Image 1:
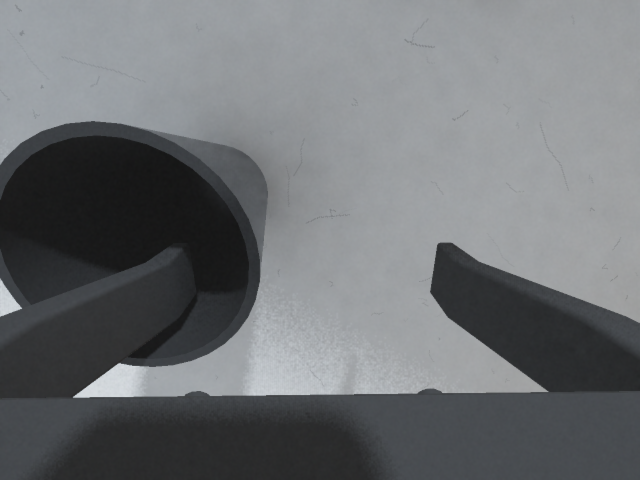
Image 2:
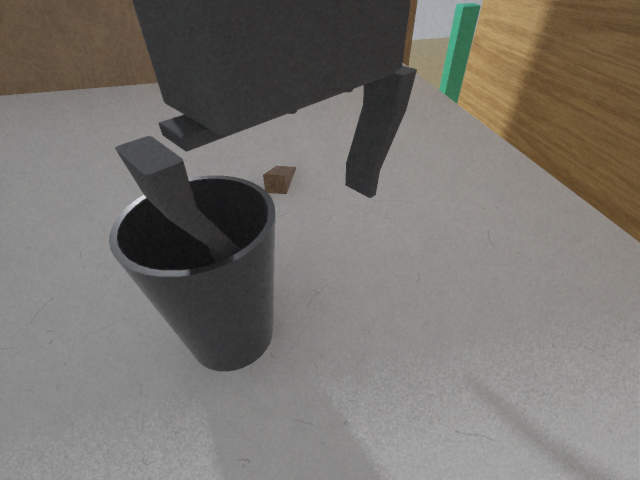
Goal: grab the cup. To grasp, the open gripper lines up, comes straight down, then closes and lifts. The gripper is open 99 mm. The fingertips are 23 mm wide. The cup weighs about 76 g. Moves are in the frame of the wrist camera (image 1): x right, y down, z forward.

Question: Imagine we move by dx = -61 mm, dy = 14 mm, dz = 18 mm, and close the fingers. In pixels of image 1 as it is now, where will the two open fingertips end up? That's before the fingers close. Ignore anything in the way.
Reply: (77, 295) and (290, 294)

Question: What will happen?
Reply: It slips out as the fingers close.

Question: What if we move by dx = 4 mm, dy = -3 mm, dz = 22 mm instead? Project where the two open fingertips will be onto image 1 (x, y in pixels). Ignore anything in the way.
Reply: (220, 259) and (425, 259)

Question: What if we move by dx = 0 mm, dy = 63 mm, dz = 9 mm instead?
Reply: (201, 411) and (426, 408)

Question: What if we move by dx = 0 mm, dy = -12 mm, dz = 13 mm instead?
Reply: (204, 240) and (423, 240)
